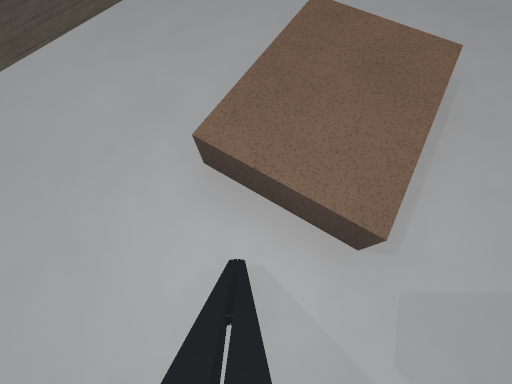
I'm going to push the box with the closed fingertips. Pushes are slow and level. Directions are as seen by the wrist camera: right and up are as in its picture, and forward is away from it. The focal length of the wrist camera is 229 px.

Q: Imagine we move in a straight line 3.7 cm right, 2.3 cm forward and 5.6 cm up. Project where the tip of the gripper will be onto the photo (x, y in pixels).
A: [298, 164]

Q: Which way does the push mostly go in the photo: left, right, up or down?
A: up

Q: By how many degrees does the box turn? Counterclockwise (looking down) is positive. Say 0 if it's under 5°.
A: 0

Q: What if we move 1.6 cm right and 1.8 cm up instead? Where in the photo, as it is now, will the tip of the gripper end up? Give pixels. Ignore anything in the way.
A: [267, 229]

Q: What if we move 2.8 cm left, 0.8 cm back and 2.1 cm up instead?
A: [180, 226]

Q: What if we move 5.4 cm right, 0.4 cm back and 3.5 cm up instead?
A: [337, 199]

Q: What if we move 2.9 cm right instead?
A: [290, 262]

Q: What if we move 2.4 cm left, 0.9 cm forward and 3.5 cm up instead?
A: [198, 198]
